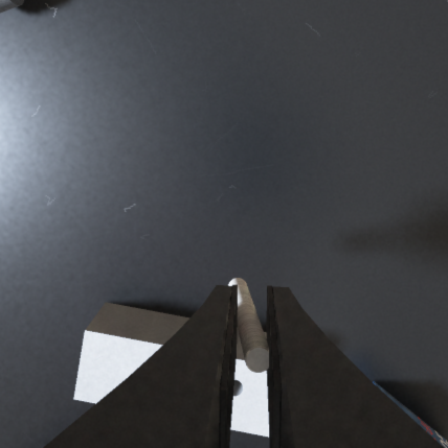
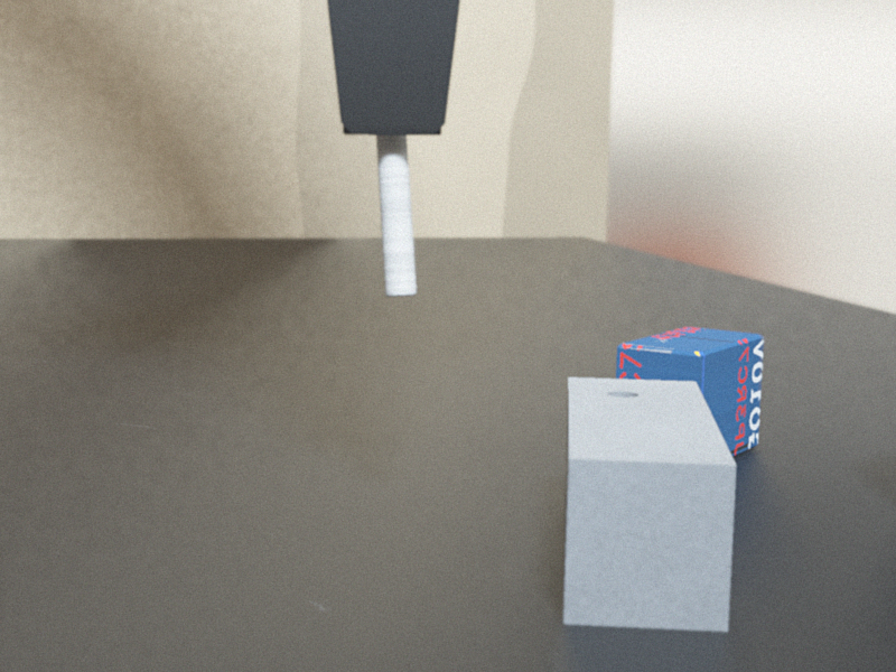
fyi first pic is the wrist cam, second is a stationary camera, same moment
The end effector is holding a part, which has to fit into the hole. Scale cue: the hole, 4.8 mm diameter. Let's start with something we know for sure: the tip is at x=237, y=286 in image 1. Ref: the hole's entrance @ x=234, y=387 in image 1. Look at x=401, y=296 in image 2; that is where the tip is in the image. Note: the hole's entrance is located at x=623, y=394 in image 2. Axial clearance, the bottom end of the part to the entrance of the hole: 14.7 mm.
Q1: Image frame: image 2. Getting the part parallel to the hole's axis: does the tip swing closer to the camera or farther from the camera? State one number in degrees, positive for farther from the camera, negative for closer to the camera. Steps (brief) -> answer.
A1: If it were straight, the part would be seen about 83° from end-on
It's seen about 89° from end-on
Its back end leans 89 - 83 = 6° farther from the camera, so its tip points closer to the camera
=> 6
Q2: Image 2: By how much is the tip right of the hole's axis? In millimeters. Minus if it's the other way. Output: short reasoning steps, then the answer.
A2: Tip at x=401, y=296, hole at x=623, y=394
Gap along the axis ≈ 14.7 mm
Pushed straight in, it lands at x=399, y=392
Its miss has a component of 223.4 px left
Scale that way ≈ 6.58 px/mm
Offset = 223.4 / 6.58 = 34.0 mm
=> -34.0
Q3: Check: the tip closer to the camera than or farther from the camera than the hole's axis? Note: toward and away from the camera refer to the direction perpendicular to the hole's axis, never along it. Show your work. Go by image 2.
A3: Image 2: tip at x=401, y=296, hole at x=623, y=394
Image 1: tip at x=237, y=286, hole at x=234, y=387
Let g be the gap along the axis, d the offset away from image 2's camera, and s the offset to the right in image 2
s ≈ -34.0 mm
In image 2 it looks 13.3 mm out along the axis: 0.98 g + 0.19 d + 0.01 s = 13.3
In image 1 it looks -1.0 mm across the axis (right is positive): 1.0 d - 0.07 s = -1.0
Solving: g = 14.6 mm, d = -3.4 mm
=> closer
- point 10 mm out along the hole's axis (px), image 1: x=232, y=408
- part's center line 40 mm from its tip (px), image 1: x=255, y=349
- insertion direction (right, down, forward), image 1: [0.04, -0.07, 1.00]
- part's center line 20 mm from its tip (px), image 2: x=392, y=162
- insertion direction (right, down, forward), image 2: [-0.02, 0.99, 0.15]
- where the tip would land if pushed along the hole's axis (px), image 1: x=239, y=268
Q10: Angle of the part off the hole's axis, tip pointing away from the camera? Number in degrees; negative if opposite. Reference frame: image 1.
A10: 4
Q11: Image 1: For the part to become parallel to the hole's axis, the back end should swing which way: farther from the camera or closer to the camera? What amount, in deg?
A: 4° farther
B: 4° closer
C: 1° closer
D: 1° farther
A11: A
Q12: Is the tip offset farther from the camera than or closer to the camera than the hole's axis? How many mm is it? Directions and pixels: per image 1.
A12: closer, 34.1 mm
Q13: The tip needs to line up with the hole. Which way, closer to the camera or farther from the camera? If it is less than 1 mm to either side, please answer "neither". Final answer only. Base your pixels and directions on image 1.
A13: farther
